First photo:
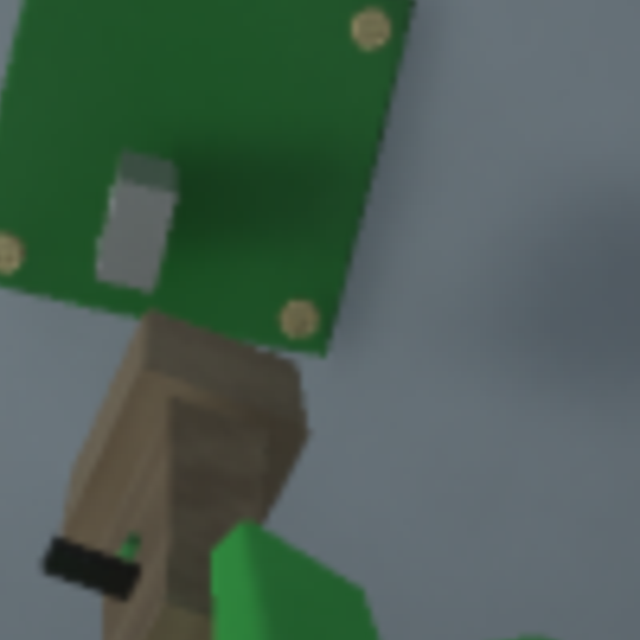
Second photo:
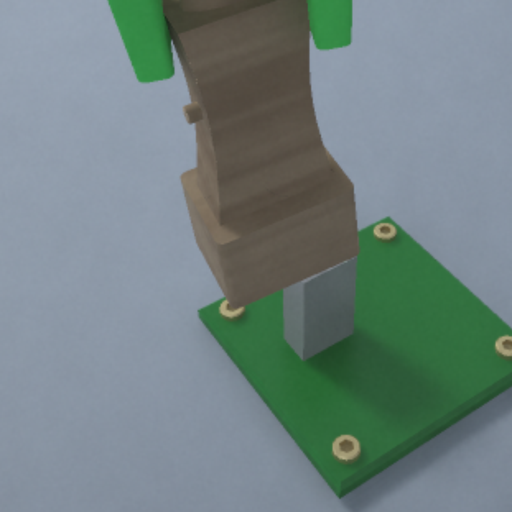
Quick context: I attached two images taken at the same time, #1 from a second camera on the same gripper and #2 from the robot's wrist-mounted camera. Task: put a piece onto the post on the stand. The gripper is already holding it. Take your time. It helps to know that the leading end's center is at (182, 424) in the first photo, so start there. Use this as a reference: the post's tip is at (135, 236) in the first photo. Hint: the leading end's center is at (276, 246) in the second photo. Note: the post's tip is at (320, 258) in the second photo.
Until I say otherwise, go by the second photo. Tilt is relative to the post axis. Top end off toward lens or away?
toward
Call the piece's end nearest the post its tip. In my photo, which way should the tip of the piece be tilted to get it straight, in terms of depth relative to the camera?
Toward the camera
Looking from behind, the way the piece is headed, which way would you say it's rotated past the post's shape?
Clockwise.
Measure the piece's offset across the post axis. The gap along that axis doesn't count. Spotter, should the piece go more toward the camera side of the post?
No
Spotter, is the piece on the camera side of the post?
Yes
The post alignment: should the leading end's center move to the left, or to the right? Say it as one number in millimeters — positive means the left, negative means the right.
-7.9
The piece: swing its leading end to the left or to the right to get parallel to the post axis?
Left
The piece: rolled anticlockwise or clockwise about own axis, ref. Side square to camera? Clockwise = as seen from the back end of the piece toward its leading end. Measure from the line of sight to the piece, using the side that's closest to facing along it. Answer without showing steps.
Anticlockwise
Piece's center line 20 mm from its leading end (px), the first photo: (181, 513)
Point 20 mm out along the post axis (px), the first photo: (134, 277)
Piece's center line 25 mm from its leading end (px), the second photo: (258, 139)
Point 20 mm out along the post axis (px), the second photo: (321, 181)
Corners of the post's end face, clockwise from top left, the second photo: (282, 260), (335, 235), (357, 256), (303, 283)
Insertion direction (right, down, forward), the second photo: [-0.02, 0.82, 0.57]
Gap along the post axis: 19.3 mm
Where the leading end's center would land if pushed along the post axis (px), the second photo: (278, 322)
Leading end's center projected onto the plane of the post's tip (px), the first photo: (178, 370)
